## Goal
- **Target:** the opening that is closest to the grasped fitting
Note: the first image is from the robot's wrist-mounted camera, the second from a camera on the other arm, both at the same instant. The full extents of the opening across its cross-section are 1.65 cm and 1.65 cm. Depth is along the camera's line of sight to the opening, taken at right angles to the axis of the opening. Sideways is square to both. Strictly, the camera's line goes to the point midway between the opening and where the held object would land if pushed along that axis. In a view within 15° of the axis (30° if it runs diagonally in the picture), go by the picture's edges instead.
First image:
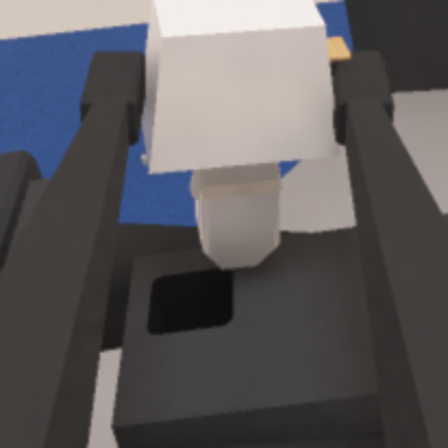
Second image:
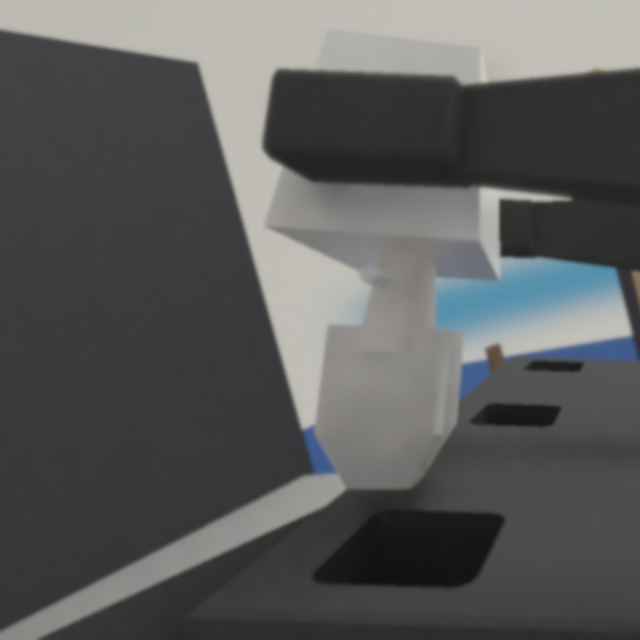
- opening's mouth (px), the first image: [191, 300]
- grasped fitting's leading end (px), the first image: [236, 254]
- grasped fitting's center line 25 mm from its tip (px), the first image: [236, 148]
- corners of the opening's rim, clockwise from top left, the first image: [152, 277], [233, 265], [233, 324], [145, 336]
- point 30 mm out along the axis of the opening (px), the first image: [157, 173]
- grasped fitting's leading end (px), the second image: [386, 481]
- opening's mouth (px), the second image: [419, 543]
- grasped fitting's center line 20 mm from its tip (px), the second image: [402, 325]
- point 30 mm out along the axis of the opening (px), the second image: [428, 275]
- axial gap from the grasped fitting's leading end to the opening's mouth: 3.0 mm
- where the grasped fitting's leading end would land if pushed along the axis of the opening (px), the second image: [385, 505]
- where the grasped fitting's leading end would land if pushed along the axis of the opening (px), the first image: [238, 266]
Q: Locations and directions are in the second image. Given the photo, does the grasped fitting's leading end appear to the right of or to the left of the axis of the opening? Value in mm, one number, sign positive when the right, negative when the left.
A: -3.8
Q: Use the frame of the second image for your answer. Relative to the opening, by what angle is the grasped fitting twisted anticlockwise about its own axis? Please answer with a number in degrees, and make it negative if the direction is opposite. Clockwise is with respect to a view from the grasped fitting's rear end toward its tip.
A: 9.2
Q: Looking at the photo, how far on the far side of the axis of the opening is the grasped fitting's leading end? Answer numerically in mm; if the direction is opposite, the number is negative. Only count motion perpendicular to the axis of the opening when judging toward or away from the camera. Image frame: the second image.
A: 11.5
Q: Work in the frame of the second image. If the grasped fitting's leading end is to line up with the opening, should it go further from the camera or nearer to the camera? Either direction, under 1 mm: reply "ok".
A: nearer
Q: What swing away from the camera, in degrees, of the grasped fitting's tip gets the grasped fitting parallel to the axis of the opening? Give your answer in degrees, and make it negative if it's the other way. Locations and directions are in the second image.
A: 9.5
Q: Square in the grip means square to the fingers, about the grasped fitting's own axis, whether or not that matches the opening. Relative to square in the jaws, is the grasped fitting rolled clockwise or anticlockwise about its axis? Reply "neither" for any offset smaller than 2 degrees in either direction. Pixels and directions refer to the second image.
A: anticlockwise
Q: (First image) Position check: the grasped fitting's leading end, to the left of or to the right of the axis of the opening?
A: right
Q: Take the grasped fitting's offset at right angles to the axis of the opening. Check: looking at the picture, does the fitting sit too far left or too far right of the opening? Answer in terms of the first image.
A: Too far right
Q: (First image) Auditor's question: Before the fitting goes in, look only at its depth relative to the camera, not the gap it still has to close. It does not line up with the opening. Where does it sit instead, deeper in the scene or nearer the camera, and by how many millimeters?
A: Deeper in the scene, 6.0 mm
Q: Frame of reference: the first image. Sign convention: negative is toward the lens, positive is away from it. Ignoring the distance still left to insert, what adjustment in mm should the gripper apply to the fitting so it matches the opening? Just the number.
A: -6.0
